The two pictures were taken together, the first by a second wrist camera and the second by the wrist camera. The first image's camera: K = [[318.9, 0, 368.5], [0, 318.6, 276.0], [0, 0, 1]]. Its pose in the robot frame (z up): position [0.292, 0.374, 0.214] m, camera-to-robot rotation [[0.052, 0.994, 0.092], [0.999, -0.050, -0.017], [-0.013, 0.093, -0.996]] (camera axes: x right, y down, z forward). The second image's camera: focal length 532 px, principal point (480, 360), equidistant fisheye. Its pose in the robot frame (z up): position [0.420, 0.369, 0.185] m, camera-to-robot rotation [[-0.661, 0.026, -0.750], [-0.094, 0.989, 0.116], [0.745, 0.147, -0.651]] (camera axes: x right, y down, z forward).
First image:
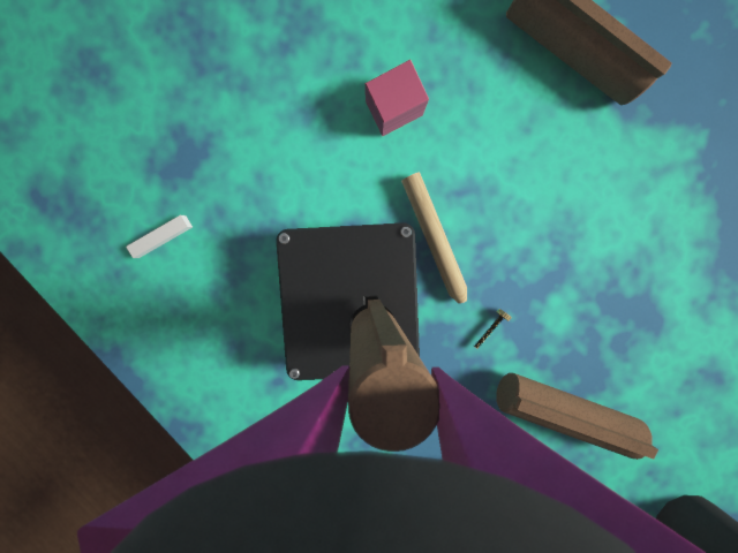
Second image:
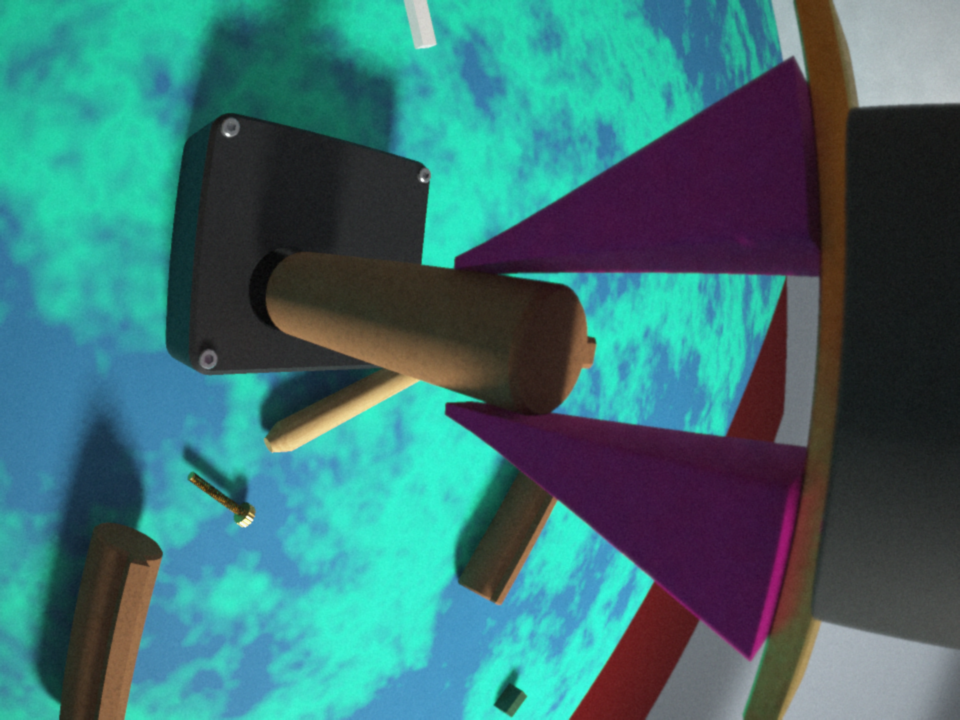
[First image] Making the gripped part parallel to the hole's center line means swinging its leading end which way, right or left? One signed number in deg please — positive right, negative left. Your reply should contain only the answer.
+3

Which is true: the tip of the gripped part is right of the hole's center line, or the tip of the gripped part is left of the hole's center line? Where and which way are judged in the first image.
Right

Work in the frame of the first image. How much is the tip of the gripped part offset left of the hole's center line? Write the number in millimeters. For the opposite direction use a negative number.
-1

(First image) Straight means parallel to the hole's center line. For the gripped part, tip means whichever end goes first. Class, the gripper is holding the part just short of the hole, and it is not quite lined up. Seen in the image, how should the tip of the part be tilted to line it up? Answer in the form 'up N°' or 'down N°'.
up 2°

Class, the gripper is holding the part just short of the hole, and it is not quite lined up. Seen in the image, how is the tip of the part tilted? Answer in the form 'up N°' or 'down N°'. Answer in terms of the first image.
down 2°
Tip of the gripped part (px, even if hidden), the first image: (374, 330)
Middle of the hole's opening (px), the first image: (372, 326)
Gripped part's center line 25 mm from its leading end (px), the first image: (377, 342)
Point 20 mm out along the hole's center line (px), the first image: (372, 335)
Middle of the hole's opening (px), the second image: (286, 288)
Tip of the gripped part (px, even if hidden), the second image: (301, 293)
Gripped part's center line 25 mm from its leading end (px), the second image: (347, 304)
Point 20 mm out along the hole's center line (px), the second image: (317, 291)
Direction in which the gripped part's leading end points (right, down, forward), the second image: [-0.75, -0.21, 0.63]
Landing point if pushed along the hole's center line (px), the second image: (286, 292)
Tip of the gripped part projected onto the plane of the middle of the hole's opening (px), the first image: (374, 325)

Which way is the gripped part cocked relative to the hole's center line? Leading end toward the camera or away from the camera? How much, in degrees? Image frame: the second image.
1° toward

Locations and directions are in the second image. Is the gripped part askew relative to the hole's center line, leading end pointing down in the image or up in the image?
Up

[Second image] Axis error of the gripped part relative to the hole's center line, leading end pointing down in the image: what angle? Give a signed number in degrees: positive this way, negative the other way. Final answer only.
-3
